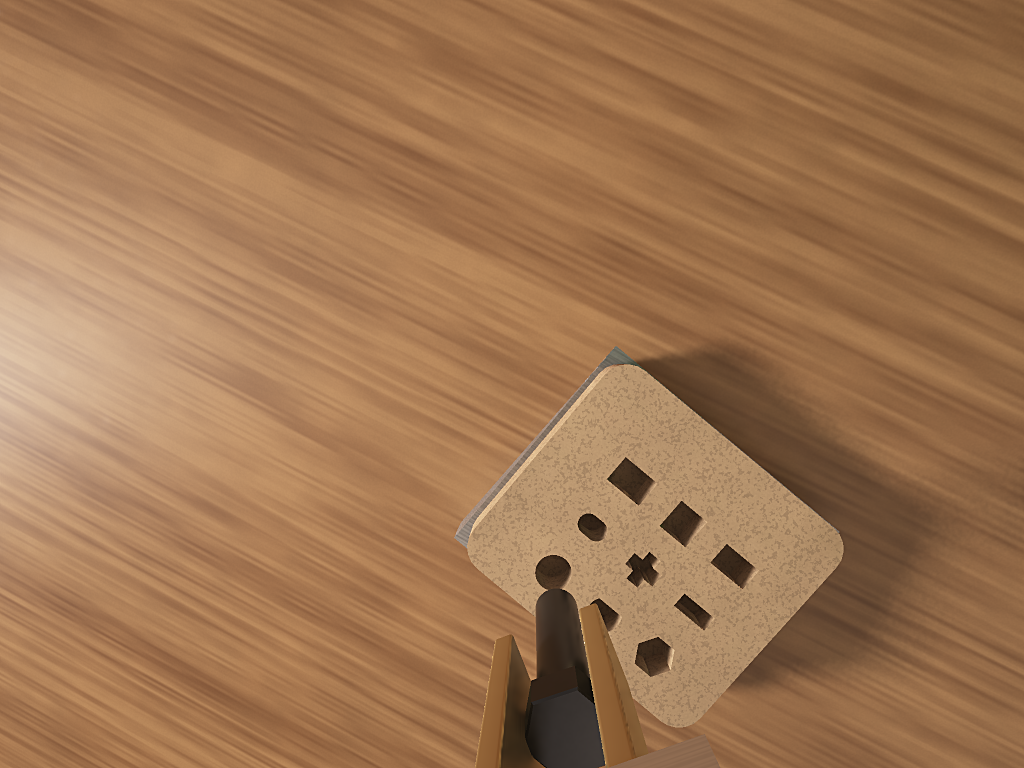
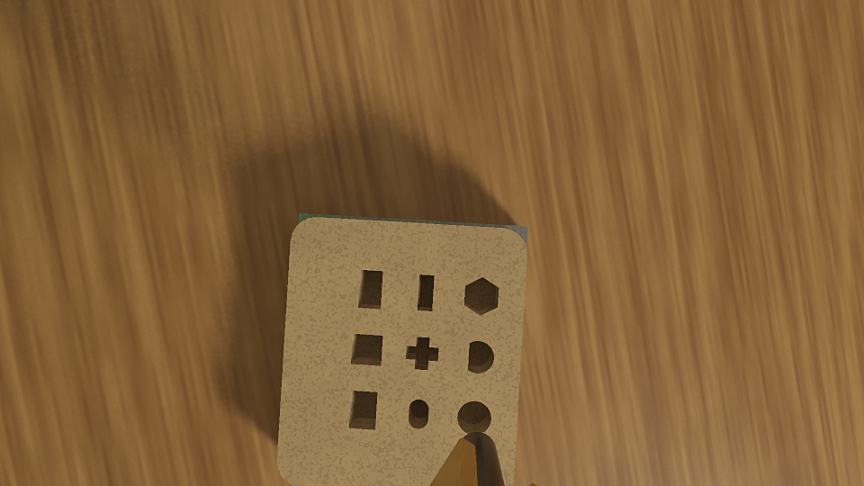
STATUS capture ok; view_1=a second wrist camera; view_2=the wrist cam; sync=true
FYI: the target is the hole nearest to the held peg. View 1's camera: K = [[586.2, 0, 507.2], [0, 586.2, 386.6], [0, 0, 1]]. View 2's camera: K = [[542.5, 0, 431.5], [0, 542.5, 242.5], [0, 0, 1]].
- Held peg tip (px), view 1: (556, 609)
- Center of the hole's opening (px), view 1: (553, 572)
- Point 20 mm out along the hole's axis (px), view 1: (555, 593)
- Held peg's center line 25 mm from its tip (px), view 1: (560, 647)
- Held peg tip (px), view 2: (477, 451)
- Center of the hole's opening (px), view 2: (474, 418)
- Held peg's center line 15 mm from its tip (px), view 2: (479, 468)
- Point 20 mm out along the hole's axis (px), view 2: (476, 434)
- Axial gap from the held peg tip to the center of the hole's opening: 34.4 mm
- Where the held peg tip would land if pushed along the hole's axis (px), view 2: (472, 420)
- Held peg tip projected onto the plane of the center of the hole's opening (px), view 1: (552, 570)
